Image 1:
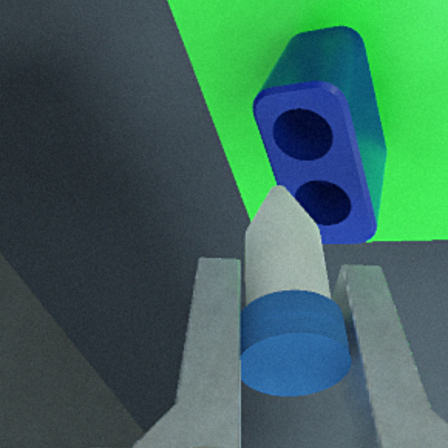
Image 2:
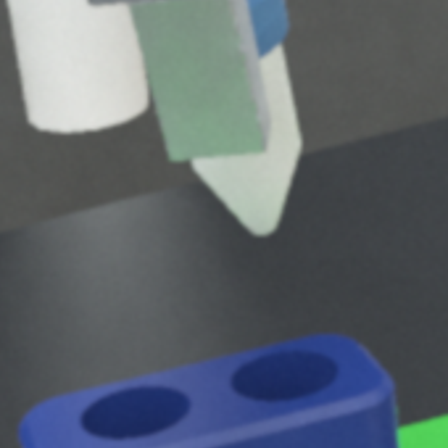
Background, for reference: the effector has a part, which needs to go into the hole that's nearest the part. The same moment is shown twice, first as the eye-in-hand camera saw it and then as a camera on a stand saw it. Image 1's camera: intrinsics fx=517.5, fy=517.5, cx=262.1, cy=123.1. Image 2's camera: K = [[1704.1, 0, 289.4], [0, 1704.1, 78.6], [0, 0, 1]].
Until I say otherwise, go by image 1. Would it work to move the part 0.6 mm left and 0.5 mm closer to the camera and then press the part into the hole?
No. That move goes the wrong way. Tilt the part's tail end 18 degrees left, pivoting on its tip. Shift the part 0.6 mm right and 0.5 mm closer to the camera. Then guide it straight in.
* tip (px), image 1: (278, 191)
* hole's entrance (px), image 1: (302, 135)
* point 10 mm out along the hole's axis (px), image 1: (295, 152)
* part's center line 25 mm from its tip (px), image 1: (284, 262)
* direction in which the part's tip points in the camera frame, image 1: [-0.04, -0.57, 0.82]
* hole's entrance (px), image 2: (284, 375)
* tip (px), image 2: (263, 226)
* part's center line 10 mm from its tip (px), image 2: (253, 182)
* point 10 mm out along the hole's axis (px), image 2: (277, 325)
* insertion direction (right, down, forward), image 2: [0.12, 0.95, 0.28]
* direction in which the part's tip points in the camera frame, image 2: [0.16, 0.81, 0.56]
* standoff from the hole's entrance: 29.2 mm
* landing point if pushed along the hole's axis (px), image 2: (282, 373)
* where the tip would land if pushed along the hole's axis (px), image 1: (300, 136)
